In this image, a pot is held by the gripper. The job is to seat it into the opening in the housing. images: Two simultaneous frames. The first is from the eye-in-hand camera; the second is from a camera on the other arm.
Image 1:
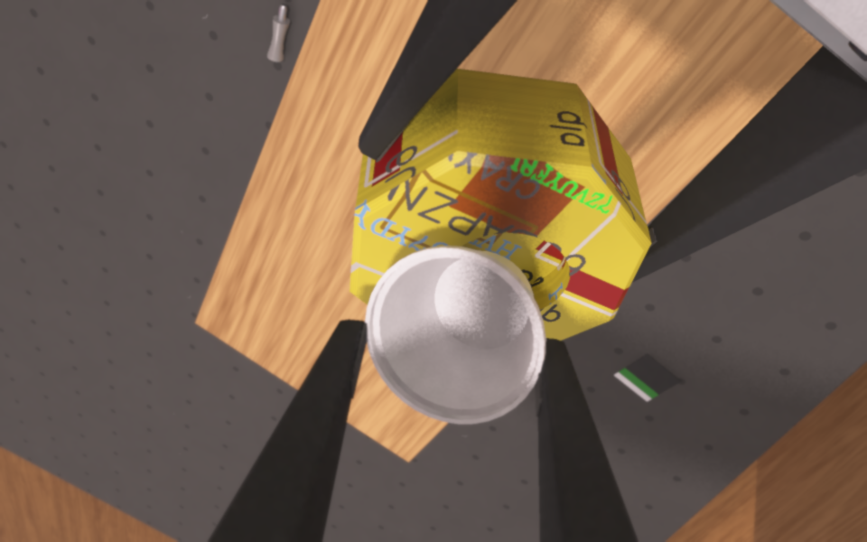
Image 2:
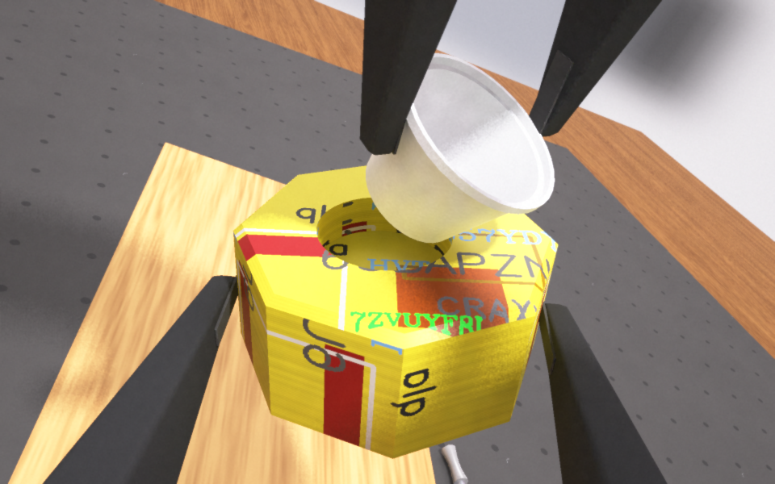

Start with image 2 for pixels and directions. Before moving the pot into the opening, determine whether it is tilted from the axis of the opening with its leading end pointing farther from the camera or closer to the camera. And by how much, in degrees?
Farther, 17°
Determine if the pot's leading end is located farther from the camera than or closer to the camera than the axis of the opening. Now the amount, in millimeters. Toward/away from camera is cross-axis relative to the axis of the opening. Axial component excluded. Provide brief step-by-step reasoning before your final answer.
Image 2: leading end at (412, 195), opening at (384, 230)
Image 1: leading end at (482, 301), opening at (505, 278)
Let g be the gap along the axis, d the offset away from image 2's camera, and s the offset to the right in image 2
s ≈ 5.5 mm
In image 2 it looks 8.6 mm out along the axis: 0.85 g + 0.53 d - 0.01 s = 8.6
In image 1 it looks -5.9 mm across the axis (right is positive): -0.64 d - 0.76 s = -5.9
Solving: g = 8.5 mm, d = 2.7 mm
Answer: Farther, 2.7 mm
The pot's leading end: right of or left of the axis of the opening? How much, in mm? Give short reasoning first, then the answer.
Leading end at (412, 195), opening at (384, 230)
Gap along the axis ≈ 8.6 mm
Pushed straight in, it lands at (409, 227)
Its miss has a component of 23.7 px right
Scale that way ≈ 4.27 px/mm
Offset = 23.7 / 4.27 = 5.6 mm
Answer: Right, 5.6 mm
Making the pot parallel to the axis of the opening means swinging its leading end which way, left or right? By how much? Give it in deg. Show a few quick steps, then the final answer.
Leading end at (412, 195)
20 mm back along its center line: (468, 142)
If it were straight, that would be at (419, 112)
The difference has a component of 50.0 px right
At about 4.74 px/mm, that's 50.0 / 4.74 = 10.5 mm
Its tail end leans asin(10.5 / 20) = 32° that way, so its leading end points left
Answer: Right, 32°
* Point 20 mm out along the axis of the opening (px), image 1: (509, 343)
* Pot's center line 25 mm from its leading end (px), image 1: (451, 338)
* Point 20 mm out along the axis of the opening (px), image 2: (390, 152)
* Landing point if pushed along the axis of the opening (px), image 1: (481, 274)
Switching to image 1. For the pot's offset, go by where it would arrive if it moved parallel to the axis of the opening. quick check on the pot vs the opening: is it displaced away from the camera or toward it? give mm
toward the camera, 1.5 mm
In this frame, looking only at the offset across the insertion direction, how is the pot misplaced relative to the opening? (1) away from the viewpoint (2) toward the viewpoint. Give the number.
2
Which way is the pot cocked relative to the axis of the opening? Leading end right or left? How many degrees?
Right, 15°
